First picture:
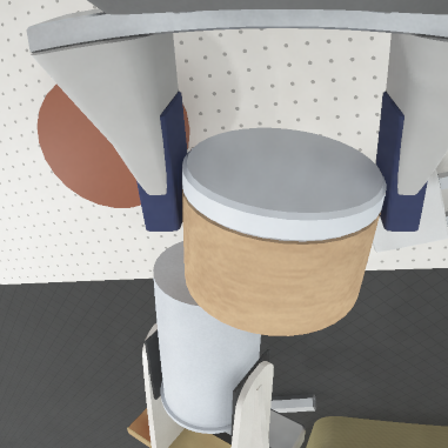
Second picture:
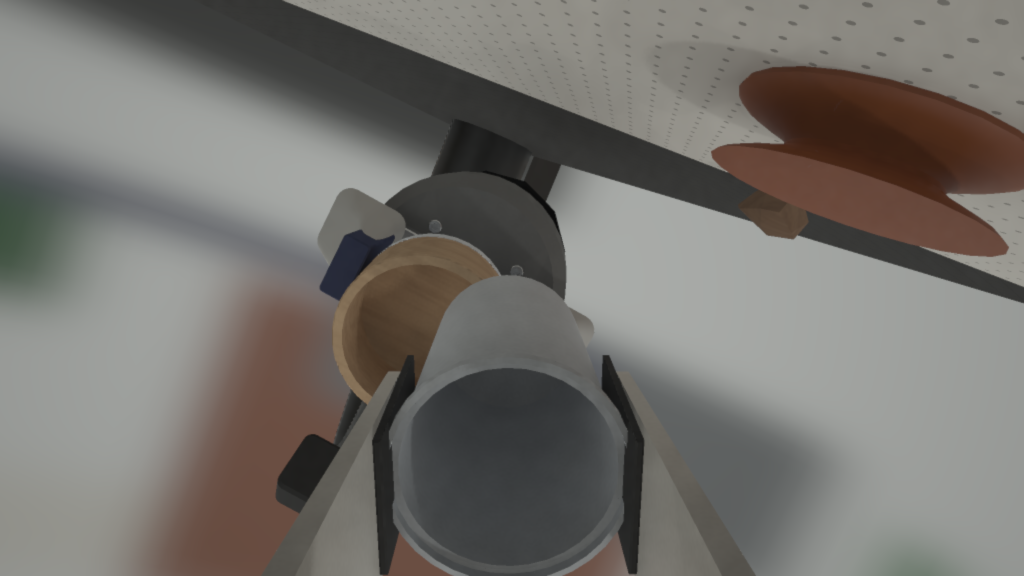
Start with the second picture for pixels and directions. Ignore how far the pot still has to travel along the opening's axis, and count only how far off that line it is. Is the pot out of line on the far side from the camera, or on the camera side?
On the camera side, 8 mm.
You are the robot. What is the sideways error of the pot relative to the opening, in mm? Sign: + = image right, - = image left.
+22 mm
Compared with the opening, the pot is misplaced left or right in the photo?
Right
